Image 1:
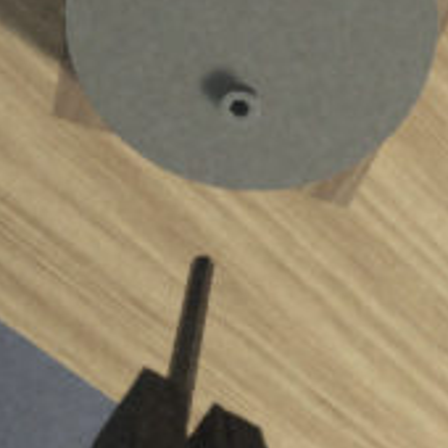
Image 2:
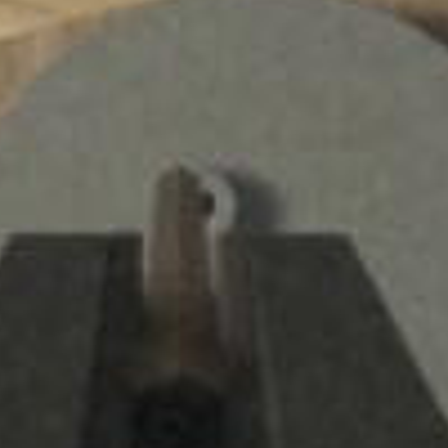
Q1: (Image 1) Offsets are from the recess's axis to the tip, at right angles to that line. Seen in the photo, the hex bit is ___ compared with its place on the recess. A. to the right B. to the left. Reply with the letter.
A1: B
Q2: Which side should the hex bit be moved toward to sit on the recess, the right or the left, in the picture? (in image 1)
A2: right
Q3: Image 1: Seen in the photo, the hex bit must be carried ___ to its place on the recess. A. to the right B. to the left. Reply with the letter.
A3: A
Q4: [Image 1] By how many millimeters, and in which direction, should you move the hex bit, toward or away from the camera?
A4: 7.4 mm toward the camera
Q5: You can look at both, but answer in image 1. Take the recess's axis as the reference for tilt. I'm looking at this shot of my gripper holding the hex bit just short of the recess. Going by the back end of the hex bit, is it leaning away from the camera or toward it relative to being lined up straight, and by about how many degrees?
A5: Toward the camera, 6°
